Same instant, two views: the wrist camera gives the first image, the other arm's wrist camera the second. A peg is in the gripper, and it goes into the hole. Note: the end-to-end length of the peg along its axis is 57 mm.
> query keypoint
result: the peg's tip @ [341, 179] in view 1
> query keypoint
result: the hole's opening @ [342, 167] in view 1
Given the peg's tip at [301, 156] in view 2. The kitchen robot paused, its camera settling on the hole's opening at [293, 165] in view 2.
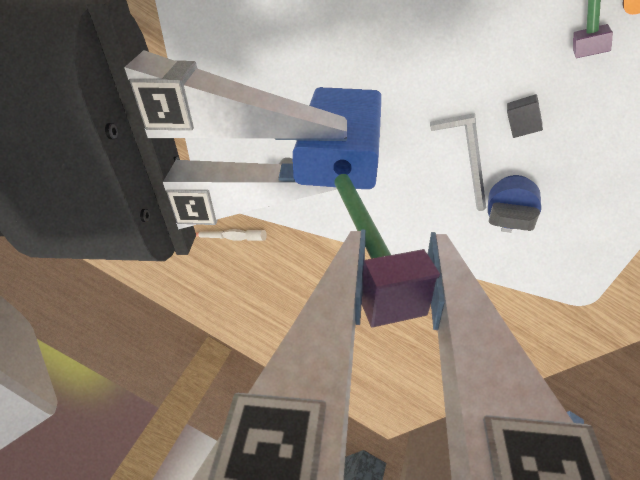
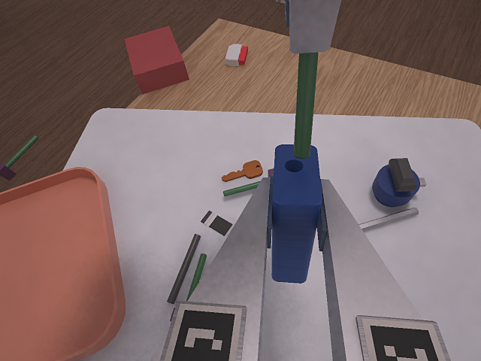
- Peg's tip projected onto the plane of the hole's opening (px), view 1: [342, 173]
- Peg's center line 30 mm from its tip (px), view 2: [308, 61]

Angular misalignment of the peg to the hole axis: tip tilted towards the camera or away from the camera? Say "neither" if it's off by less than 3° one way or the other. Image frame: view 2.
Towards

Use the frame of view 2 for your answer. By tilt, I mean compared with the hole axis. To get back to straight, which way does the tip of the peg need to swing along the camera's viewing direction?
Away from the camera
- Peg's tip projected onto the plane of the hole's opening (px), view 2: [300, 165]

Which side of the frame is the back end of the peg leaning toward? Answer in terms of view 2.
Left

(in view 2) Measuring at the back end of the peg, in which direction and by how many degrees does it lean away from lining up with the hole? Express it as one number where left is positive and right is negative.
+1.5°
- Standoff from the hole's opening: 4.1 mm
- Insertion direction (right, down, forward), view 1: [0.12, -0.69, 0.72]
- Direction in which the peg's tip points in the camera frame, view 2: [0.02, 0.91, 0.42]
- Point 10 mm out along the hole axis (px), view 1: [339, 183]
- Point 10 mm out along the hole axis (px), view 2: [295, 143]
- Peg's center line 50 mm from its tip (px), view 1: [394, 283]

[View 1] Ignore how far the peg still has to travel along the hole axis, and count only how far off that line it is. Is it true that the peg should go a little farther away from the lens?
No

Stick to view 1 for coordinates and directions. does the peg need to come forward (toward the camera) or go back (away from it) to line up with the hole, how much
forward, 2.3 mm
